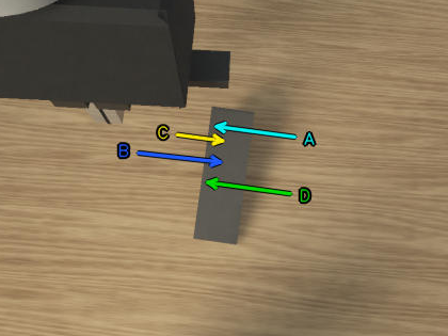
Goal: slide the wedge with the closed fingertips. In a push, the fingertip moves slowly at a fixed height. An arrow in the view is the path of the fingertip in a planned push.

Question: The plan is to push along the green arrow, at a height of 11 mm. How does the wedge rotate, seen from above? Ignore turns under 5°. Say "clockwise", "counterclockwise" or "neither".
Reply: clockwise
